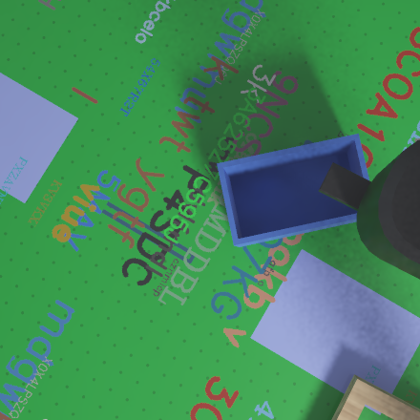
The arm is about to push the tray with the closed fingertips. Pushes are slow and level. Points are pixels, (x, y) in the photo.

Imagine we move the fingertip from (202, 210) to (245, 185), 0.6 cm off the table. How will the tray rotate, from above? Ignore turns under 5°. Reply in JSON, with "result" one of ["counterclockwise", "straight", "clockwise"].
{"result": "clockwise"}

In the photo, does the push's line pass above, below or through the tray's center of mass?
Above it

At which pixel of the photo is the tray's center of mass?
(295, 193)

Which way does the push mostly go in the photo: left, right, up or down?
right
